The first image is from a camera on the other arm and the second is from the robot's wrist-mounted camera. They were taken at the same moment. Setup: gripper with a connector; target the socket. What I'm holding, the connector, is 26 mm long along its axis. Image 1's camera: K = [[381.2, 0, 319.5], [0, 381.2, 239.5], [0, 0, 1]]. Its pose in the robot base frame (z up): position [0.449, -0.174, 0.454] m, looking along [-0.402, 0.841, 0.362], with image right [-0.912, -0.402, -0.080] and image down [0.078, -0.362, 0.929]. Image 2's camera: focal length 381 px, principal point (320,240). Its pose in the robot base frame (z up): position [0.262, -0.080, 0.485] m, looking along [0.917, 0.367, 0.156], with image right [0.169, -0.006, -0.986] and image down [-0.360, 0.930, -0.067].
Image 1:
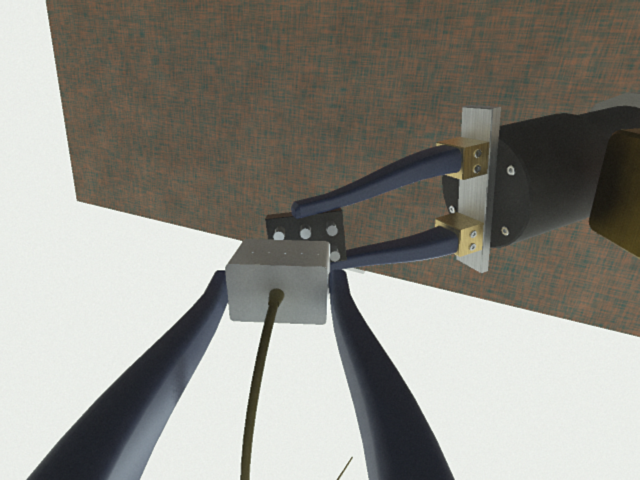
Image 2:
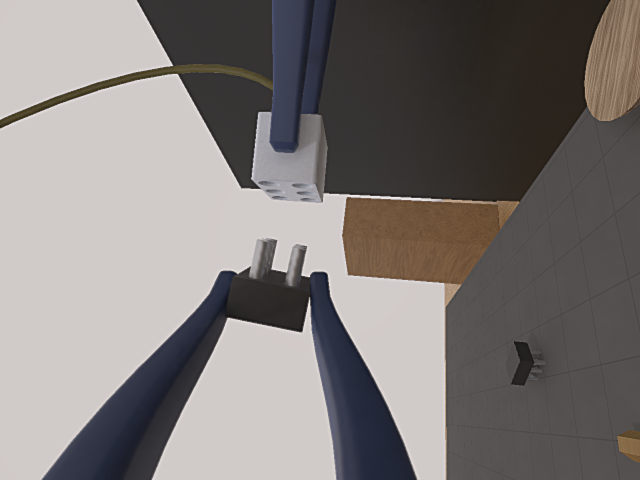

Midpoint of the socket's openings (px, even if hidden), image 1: (286,265)
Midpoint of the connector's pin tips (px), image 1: (307,246)
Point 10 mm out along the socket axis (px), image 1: (289,256)
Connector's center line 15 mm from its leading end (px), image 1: (306,239)
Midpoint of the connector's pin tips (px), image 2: (284,243)
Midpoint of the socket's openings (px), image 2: (290,192)
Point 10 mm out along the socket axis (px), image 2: (288,218)
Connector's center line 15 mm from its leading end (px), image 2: (275,283)
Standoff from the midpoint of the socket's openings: 20.1 mm
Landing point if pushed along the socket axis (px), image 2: (289,188)
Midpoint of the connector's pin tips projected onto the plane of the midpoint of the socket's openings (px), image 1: (302,265)

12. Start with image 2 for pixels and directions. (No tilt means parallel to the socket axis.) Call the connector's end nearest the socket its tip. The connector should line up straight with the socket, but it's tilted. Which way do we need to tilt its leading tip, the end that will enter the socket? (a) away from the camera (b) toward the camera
a

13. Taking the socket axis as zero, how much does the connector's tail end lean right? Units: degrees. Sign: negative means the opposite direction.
-6

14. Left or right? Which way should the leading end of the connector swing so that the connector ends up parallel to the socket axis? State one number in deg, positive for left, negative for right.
6

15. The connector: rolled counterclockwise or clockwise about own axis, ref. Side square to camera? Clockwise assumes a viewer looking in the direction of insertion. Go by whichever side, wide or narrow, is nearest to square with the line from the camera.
Counterclockwise

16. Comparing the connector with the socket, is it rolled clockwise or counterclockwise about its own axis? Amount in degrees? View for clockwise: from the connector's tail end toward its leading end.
7 degrees clockwise

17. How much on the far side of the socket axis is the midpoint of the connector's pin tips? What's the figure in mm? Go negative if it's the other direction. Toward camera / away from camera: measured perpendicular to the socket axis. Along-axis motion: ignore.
-6.4

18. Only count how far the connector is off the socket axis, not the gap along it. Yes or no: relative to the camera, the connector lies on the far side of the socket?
No

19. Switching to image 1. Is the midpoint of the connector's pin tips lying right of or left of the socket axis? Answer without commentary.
Right

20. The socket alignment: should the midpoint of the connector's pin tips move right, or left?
Left
